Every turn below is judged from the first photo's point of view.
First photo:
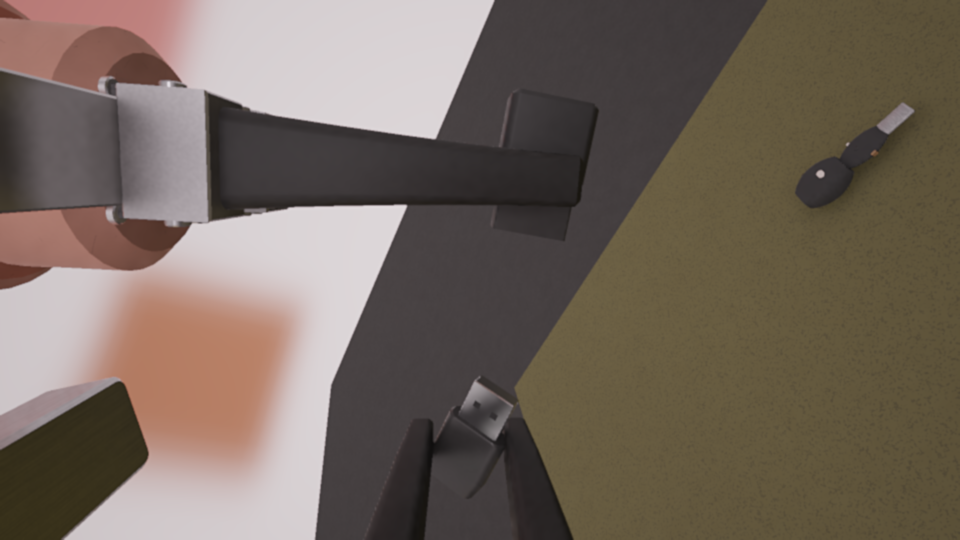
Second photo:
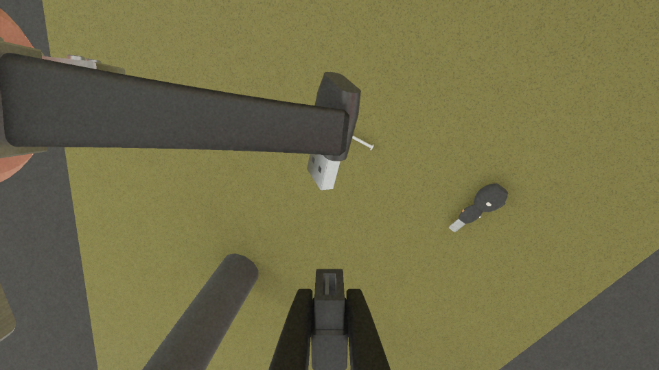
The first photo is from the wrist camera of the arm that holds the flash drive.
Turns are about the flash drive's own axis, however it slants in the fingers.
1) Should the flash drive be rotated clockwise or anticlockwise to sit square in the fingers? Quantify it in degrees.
Anticlockwise, 28 degrees

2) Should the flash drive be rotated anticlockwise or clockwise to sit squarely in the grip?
Anticlockwise
